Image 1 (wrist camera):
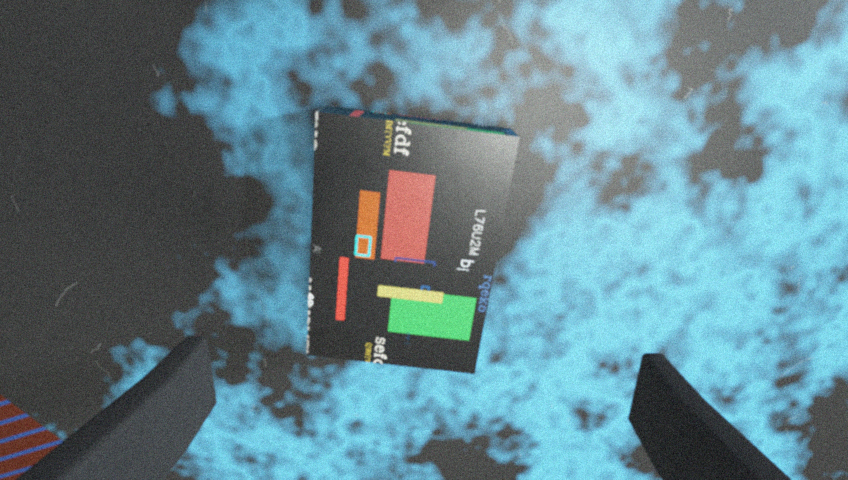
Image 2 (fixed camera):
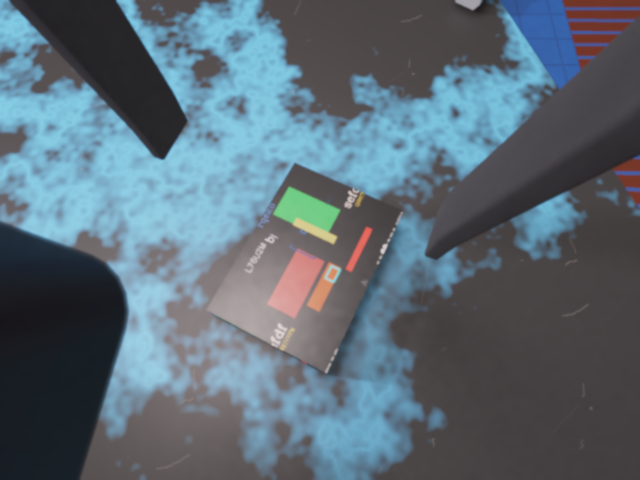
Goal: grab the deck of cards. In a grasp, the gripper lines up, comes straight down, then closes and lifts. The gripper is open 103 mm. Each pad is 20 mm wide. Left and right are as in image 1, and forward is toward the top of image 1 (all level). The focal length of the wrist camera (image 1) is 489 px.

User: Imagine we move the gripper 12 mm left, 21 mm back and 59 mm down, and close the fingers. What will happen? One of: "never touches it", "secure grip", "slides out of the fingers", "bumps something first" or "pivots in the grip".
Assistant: secure grip
